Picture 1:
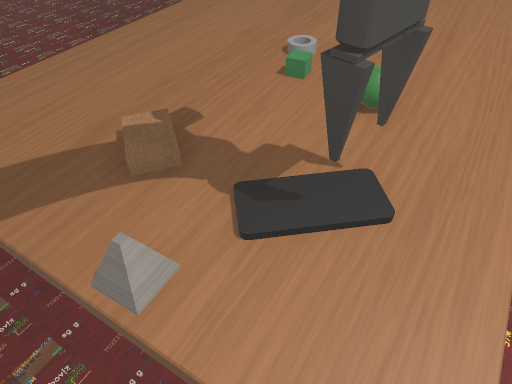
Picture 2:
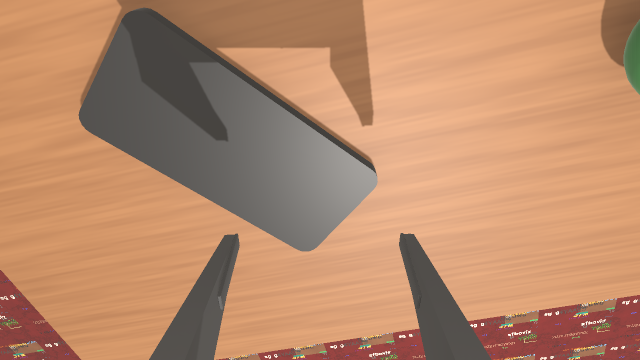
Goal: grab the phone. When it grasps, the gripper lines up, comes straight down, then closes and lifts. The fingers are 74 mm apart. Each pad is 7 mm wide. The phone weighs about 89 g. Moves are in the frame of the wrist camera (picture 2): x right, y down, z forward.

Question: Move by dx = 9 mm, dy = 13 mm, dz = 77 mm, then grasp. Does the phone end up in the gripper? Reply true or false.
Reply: false

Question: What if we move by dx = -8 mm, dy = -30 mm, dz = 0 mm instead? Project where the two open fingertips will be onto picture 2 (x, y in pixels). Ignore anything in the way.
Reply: (221, 173) and (381, 173)

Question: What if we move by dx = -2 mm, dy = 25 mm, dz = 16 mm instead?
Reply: (241, 285) and (388, 284)
